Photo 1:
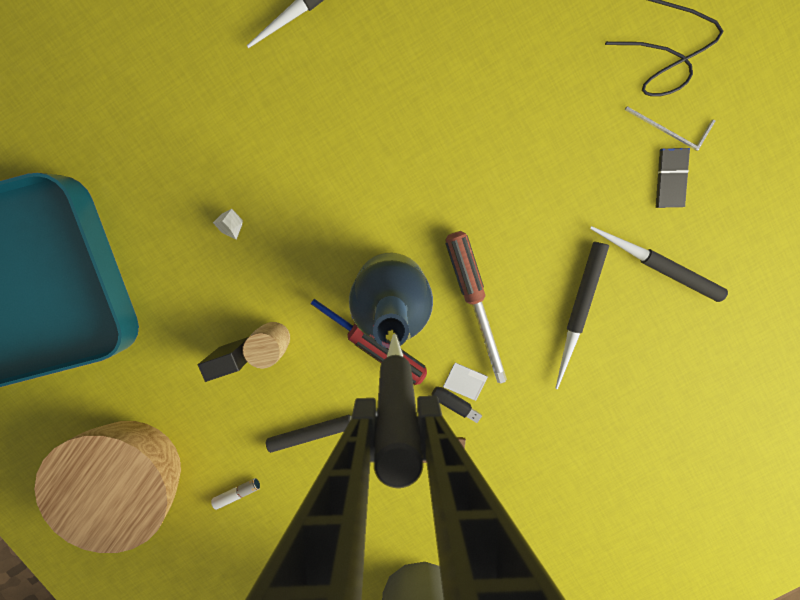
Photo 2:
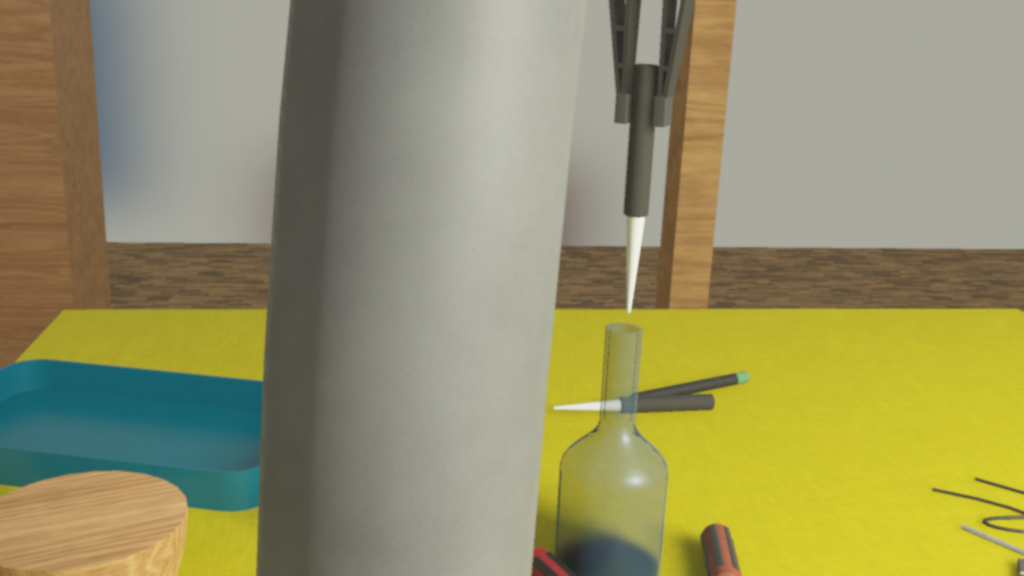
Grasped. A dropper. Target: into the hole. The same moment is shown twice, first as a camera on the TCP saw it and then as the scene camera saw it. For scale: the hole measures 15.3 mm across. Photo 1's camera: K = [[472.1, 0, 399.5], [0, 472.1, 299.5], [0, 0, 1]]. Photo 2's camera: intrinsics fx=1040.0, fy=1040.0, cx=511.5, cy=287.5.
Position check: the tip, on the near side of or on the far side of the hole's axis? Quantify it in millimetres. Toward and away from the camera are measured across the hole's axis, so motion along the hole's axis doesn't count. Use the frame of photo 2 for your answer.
near side, 1 mm
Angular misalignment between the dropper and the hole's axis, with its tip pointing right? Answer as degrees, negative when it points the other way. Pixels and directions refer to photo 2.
0.0
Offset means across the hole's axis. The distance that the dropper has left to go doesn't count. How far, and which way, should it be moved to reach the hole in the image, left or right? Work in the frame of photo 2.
2 mm left
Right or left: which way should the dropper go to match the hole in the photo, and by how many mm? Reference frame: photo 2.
Left, 2 mm
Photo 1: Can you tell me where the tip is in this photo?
(394, 335)
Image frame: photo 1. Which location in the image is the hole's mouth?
(391, 331)
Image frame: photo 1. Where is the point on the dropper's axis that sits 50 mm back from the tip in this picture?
(395, 366)
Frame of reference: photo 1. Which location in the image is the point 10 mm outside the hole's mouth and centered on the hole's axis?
(391, 336)
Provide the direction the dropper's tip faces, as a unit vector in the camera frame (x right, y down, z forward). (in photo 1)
[-0.02, -0.19, 0.98]
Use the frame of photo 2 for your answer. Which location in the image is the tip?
(628, 311)
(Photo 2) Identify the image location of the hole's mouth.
(624, 328)
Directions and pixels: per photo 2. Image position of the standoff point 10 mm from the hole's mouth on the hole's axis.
(625, 310)
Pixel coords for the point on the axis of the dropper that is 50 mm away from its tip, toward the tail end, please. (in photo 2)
(635, 220)
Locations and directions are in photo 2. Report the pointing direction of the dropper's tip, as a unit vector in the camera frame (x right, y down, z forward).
[-0.04, 0.96, 0.28]
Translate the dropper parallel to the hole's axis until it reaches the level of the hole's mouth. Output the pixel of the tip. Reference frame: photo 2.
(627, 328)
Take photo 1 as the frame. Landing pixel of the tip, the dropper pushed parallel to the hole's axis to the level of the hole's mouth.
(394, 331)
